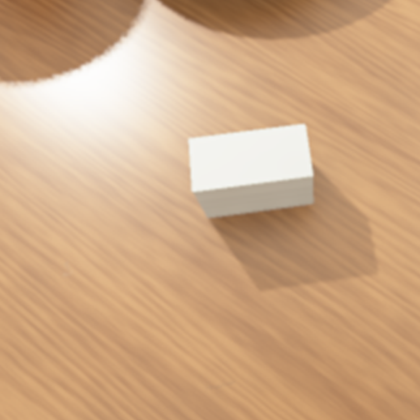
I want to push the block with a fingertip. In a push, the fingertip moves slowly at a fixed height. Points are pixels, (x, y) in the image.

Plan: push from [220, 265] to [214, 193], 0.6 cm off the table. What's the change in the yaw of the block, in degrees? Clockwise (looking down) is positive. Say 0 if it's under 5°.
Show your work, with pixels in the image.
In the image, it goes mostly up.
The center of mass is at [254, 172]. Projected to the push's height, it's at [256, 181].
The push's line passes left of the center of mass.
Pushing up, left of the center of mass, turns it clockwise.
Answer: 27
